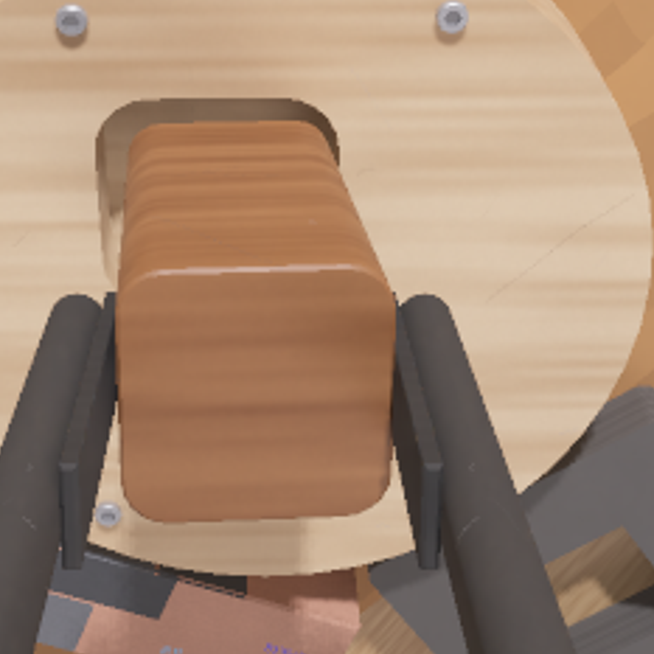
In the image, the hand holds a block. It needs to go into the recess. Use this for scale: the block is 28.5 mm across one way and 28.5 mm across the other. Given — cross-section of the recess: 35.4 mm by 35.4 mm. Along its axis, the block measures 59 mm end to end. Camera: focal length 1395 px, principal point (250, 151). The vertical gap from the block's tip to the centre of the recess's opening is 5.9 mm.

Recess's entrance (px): (218, 206)
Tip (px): (229, 217)
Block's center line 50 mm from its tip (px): (251, 362)
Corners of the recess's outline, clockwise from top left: (91, 99), (340, 97), (336, 306), (105, 308)
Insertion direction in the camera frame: [0.00, -0.46, 0.89]
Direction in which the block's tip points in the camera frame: [-0.06, -0.27, 0.96]
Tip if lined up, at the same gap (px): (217, 227)
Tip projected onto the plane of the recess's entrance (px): (229, 197)
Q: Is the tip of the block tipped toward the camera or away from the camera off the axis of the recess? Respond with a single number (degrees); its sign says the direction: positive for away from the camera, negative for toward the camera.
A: 12
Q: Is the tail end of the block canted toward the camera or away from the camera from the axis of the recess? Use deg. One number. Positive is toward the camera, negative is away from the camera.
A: 12
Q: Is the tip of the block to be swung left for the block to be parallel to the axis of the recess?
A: No
